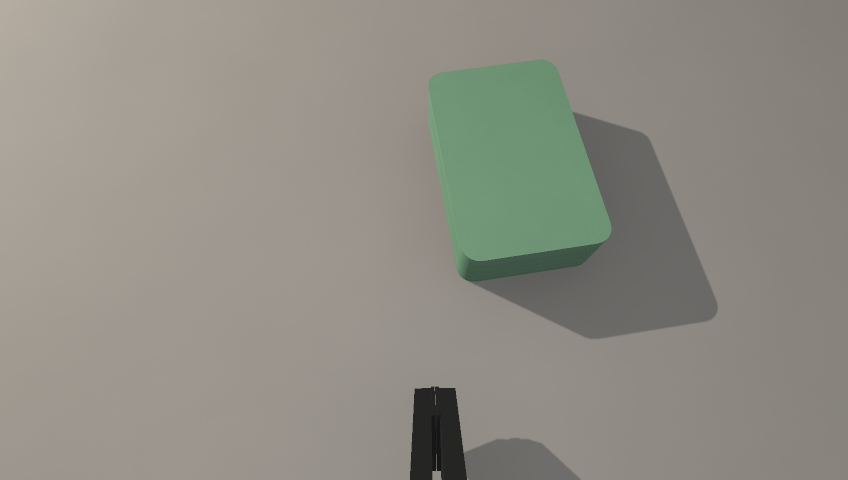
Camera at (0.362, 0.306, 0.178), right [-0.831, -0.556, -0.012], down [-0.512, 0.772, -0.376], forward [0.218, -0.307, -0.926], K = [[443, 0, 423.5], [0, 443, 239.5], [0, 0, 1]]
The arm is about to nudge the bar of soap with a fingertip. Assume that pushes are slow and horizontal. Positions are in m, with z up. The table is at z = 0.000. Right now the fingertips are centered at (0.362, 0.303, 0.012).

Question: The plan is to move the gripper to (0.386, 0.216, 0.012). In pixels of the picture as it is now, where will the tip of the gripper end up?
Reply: (500, 195)

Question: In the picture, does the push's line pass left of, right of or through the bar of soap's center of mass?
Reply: Through it

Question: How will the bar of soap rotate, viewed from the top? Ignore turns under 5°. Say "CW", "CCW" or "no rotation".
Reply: no rotation
